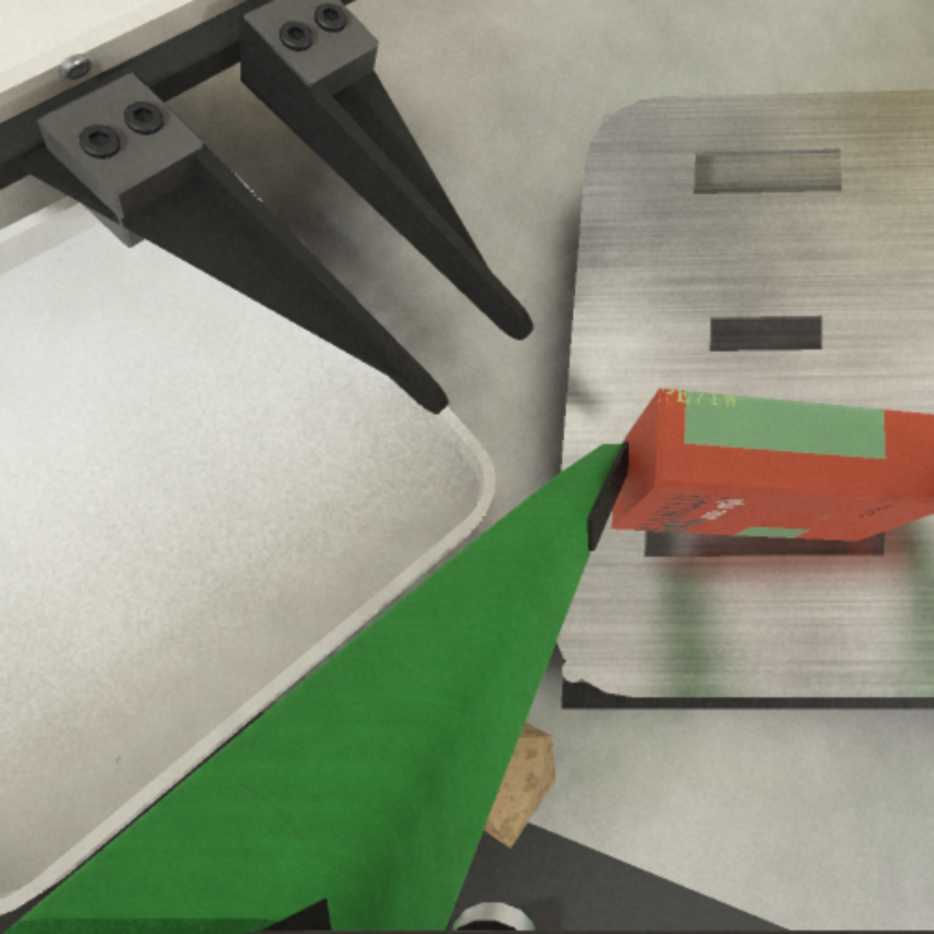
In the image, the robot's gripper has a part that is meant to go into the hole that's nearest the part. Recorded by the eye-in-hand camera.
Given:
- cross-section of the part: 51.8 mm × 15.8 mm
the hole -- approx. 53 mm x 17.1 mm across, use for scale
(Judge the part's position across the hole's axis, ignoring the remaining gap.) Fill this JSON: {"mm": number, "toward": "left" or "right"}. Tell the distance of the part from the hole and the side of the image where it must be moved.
{"mm": 4.5, "toward": "right"}

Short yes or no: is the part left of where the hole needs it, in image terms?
Yes

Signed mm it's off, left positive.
4.5 mm

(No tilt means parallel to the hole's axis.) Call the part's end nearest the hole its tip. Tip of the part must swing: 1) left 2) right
2

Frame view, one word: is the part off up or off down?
up

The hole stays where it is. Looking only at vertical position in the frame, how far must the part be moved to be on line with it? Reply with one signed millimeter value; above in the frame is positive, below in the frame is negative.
-1.5 mm
